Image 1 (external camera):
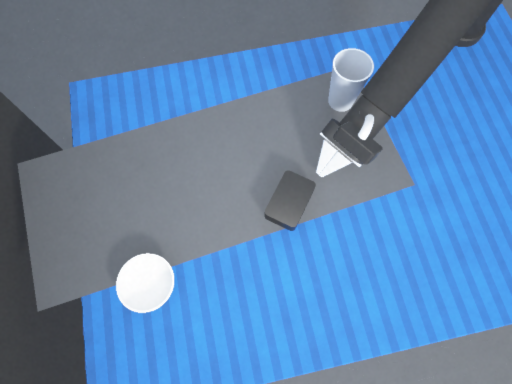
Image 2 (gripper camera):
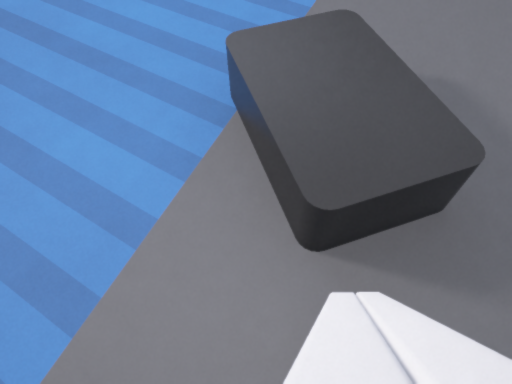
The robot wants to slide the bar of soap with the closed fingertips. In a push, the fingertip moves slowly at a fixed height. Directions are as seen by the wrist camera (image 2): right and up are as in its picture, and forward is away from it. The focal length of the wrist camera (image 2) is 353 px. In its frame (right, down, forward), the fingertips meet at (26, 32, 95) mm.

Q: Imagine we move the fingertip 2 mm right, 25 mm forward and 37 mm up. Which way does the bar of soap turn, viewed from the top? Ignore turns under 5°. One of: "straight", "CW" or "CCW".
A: straight

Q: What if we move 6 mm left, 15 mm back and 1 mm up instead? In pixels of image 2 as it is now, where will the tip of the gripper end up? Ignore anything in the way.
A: (343, 329)

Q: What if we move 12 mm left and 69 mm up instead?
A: (309, 56)
